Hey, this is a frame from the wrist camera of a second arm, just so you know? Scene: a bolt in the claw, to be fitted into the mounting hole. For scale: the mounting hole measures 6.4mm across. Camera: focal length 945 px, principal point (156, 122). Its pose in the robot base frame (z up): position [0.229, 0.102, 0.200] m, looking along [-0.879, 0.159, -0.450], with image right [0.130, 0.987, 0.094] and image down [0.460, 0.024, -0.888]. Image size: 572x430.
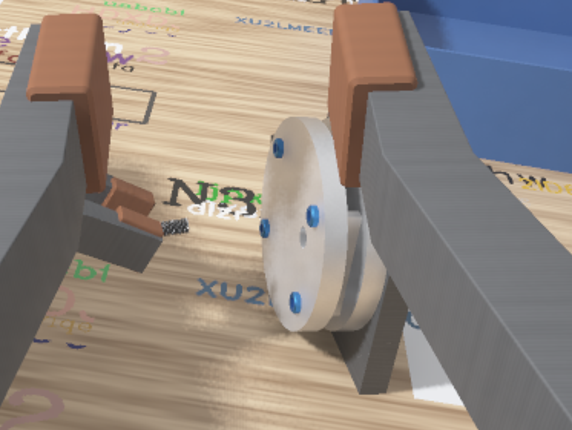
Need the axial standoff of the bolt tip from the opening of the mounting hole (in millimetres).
32 mm
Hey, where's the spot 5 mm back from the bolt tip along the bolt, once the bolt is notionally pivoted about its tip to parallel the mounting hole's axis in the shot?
(171, 225)
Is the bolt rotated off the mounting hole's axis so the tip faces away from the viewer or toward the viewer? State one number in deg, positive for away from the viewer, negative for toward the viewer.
-4.8
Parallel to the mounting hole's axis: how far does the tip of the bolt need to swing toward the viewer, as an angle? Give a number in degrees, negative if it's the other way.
-4.8
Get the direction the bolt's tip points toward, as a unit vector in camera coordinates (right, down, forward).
[0.99, -0.14, 0.09]
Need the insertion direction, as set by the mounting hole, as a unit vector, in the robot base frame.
[0.00, 1.00, 0.00]
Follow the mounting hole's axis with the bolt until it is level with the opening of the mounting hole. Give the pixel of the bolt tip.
(291, 226)
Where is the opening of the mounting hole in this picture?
(303, 237)
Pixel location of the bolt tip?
(188, 225)
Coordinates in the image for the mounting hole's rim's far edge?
(299, 237)
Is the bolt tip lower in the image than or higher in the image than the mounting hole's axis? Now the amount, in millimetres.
Higher, 3 mm
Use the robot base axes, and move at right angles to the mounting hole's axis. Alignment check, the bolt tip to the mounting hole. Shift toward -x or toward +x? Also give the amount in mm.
+x, 11 mm
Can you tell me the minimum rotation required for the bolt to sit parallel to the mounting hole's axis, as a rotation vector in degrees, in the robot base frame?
[-10, 0, -1]
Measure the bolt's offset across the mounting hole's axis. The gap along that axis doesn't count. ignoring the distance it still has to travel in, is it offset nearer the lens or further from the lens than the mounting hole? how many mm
further from the lens, 11 mm
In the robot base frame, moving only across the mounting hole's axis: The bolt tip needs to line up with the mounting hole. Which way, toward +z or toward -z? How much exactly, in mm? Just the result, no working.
+z, 3 mm
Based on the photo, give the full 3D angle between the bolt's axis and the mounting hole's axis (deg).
10.1°
